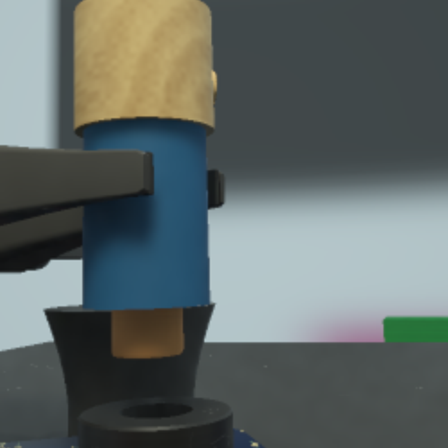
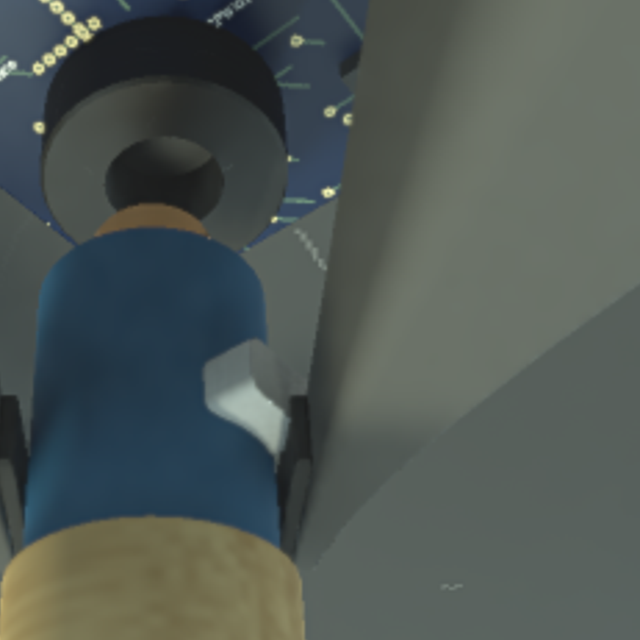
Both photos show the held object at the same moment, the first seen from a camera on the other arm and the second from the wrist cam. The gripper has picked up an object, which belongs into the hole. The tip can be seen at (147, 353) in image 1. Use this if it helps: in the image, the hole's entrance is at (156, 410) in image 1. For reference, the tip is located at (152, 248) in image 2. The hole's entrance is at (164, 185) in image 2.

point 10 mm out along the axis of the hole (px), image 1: (155, 347)
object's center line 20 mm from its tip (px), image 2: (151, 418)

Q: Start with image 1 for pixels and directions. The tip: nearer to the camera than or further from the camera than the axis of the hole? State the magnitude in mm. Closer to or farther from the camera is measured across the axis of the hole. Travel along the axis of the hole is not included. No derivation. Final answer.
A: 1 mm nearer

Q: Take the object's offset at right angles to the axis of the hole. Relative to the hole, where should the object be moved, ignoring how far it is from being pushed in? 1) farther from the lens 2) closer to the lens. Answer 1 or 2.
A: 1

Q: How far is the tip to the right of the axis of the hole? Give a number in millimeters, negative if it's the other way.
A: -1
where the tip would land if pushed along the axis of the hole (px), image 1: (148, 411)
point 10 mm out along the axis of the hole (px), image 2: (164, 260)
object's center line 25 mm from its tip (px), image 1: (145, 202)
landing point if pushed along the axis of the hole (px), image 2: (152, 180)

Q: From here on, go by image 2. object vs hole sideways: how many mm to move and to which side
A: 1 mm, right

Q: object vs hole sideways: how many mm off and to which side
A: 1 mm, left
